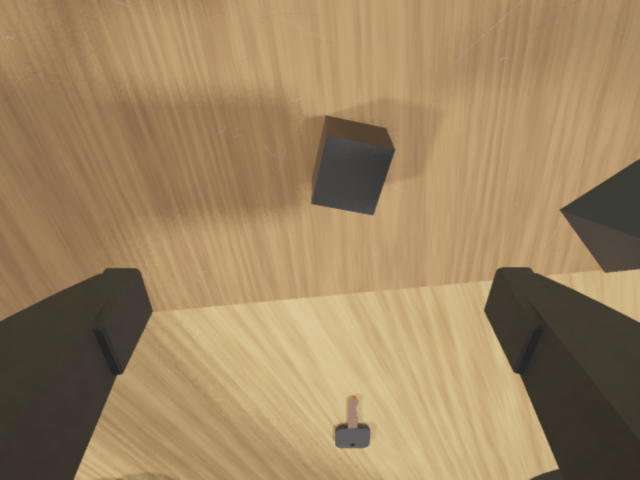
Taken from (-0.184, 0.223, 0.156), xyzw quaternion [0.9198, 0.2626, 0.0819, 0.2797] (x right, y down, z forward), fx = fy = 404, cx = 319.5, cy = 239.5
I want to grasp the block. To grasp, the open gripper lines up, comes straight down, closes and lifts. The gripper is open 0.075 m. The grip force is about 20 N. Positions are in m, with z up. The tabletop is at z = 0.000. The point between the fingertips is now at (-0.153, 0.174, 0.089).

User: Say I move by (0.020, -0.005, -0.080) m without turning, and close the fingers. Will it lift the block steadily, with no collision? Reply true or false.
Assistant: true

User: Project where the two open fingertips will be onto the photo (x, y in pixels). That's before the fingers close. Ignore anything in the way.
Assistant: (262, 188) and (448, 187)

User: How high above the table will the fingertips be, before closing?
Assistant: 0.009 m

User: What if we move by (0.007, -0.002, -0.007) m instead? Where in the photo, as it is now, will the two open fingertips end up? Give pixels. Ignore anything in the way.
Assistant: (182, 289) and (493, 288)

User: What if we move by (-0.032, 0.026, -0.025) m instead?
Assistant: (82, 79) and (426, 79)

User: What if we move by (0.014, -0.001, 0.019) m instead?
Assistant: (183, 388) and (569, 387)
